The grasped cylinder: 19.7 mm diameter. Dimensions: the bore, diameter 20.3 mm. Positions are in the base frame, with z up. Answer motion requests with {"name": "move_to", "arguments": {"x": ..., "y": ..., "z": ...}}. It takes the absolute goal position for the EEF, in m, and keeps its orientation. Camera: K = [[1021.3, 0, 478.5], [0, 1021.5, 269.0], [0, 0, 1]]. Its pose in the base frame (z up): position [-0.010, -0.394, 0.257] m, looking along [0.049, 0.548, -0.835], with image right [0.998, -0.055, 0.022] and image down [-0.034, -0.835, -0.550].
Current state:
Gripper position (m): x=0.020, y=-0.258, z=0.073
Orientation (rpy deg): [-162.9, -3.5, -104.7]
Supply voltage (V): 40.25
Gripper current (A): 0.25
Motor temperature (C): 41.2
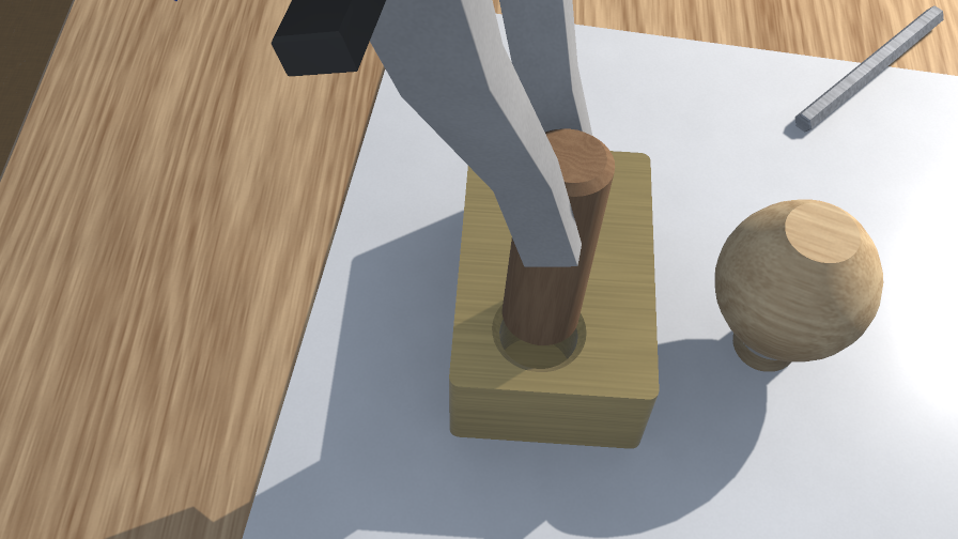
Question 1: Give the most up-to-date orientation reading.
[-162.9, -3.5, -104.7]
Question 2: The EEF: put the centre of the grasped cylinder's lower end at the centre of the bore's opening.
{"name": "move_to", "arguments": {"x": 0.020, "y": -0.261, "z": 0.072}}
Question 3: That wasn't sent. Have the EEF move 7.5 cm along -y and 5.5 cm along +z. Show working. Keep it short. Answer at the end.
Now at x=0.020, y=-0.258, z=0.073
Move by x=0.000, y=-0.075, z=0.055
x: 0.020 + 0.000 = 0.020
y: -0.258 - 0.075 = -0.333
z: 0.073 + 0.055 = 0.128
So: {"name": "move_to", "arguments": {"x": 0.020, "y": -0.333, "z": 0.128}}
